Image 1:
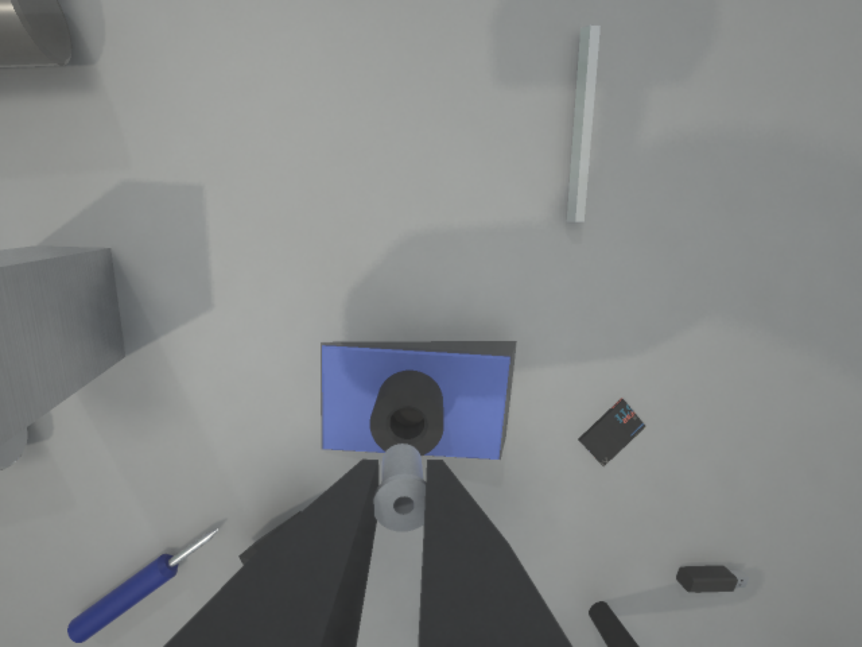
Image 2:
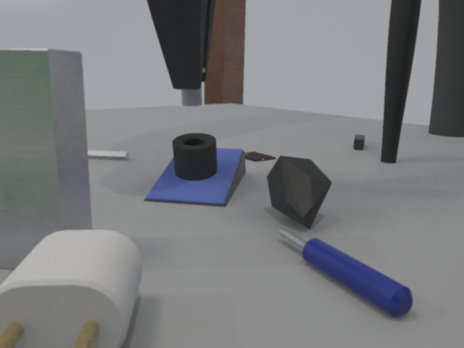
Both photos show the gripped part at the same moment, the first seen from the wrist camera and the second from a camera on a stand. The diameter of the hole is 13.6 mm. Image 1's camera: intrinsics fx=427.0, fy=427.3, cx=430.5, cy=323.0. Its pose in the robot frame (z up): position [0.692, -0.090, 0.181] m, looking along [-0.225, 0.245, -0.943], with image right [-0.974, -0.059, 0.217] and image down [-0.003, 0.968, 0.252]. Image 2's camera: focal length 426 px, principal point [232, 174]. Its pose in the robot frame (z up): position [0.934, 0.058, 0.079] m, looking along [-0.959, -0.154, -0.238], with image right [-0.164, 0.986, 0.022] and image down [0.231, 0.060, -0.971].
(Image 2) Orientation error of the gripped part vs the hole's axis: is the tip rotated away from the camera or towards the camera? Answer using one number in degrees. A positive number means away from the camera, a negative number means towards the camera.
-6
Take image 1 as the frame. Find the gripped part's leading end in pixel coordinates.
[401, 461]
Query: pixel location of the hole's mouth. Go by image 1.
[406, 425]
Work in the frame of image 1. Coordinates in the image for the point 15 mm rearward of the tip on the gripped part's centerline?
[403, 489]
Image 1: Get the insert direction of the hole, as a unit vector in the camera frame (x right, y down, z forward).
[0.01, -0.24, 0.97]
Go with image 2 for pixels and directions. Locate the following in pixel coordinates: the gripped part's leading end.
[192, 104]
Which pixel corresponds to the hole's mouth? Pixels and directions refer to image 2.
[194, 140]
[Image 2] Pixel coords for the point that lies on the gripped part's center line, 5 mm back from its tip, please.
[191, 96]
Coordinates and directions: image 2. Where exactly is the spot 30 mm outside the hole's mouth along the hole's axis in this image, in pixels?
[191, 96]
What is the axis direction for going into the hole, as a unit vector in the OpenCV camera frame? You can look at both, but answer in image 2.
[0.02, 0.89, 0.45]
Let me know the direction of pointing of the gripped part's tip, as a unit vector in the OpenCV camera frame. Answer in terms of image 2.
[0.00, 0.93, 0.36]
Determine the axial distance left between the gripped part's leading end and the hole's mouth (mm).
25.0
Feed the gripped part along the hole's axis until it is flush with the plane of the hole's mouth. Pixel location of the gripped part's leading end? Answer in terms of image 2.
[194, 140]
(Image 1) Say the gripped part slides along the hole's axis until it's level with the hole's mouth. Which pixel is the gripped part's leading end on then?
[406, 425]
